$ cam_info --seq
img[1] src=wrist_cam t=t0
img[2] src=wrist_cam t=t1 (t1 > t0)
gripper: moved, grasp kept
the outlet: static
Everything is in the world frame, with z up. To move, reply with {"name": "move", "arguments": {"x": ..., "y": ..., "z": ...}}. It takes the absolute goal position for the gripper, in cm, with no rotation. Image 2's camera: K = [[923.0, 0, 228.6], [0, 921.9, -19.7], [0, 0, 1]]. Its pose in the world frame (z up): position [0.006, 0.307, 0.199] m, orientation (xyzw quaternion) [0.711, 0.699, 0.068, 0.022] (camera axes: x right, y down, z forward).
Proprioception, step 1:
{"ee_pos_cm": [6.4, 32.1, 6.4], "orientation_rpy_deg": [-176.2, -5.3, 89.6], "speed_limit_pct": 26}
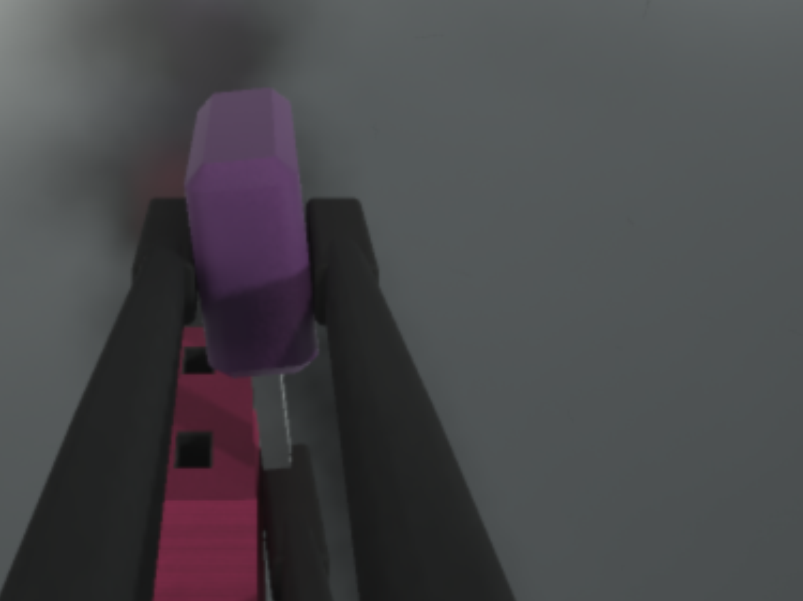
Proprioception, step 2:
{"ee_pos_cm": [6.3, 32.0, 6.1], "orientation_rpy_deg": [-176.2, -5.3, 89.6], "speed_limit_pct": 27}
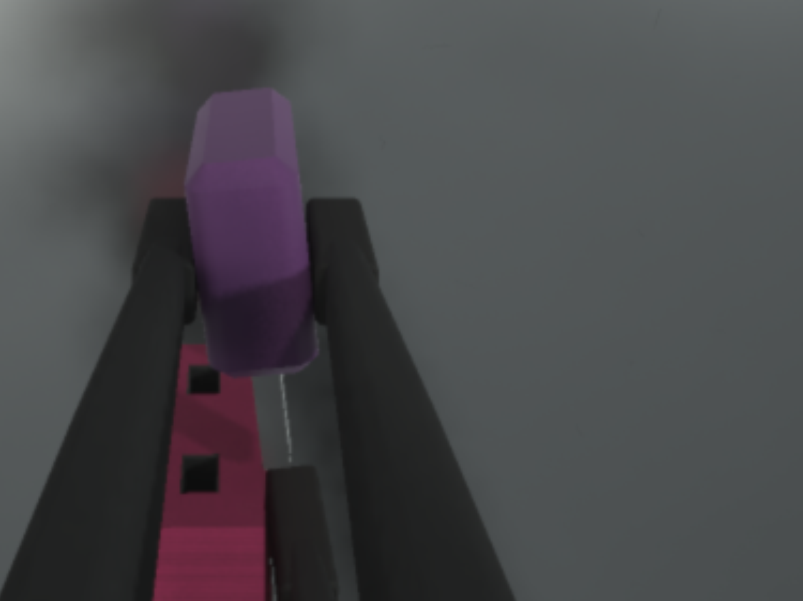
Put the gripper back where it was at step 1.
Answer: {"name": "move", "arguments": {"x": 6.4, "y": 32.1, "z": 6.4}}
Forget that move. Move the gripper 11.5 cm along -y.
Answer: {"name": "move", "arguments": {"x": 6.3, "y": 20.5, "z": 6.1}}
